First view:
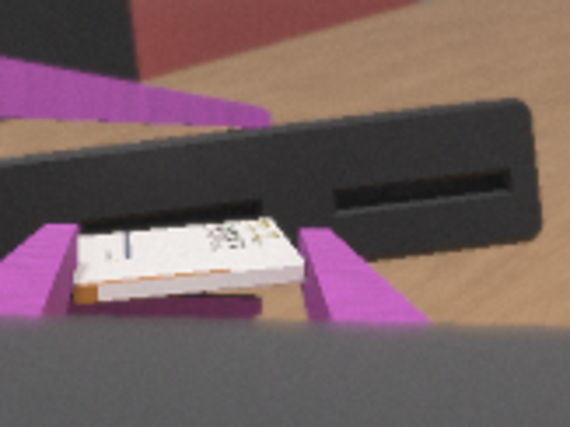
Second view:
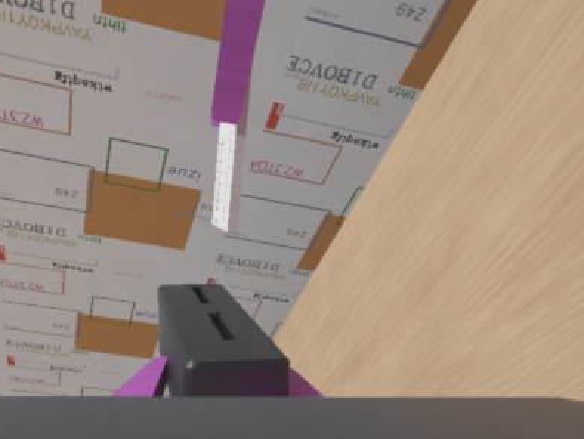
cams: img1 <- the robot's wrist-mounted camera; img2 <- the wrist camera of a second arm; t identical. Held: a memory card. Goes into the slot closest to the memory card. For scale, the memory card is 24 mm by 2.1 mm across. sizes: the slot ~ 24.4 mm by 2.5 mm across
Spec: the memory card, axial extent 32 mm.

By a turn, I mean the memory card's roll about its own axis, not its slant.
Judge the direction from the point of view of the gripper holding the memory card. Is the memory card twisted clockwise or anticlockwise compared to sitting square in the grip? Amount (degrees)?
Anticlockwise, 6°
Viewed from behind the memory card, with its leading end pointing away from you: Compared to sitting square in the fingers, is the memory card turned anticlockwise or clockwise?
Anticlockwise
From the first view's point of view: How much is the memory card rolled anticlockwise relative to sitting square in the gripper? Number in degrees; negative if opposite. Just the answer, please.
+6
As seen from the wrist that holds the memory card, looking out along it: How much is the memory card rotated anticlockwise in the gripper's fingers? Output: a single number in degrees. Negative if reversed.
+6
